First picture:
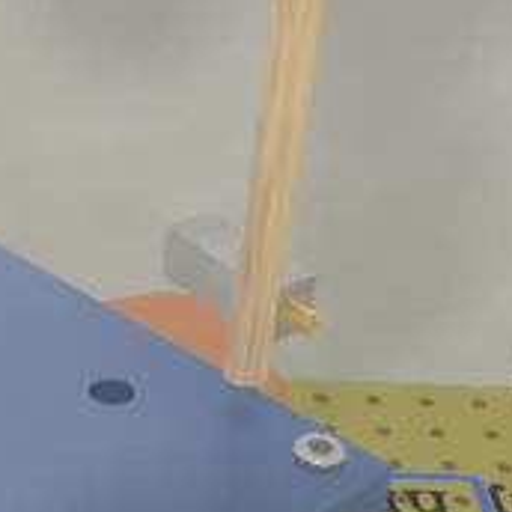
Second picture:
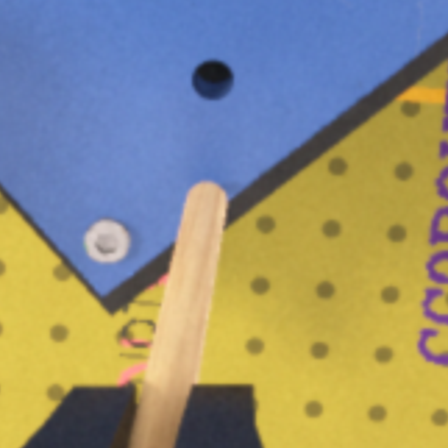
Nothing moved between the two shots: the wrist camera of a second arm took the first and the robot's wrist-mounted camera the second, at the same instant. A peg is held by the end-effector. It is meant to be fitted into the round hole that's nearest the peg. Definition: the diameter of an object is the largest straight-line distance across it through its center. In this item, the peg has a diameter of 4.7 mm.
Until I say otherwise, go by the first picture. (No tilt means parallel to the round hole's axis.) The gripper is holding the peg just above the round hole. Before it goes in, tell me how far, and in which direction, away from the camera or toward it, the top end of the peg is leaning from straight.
2 degrees, toward the camera
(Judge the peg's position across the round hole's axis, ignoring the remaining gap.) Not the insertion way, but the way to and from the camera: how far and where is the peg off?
2.2 mm too far from the camera
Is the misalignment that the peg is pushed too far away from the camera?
Yes
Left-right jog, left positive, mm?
13.9 mm
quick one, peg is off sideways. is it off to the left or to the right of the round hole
to the right
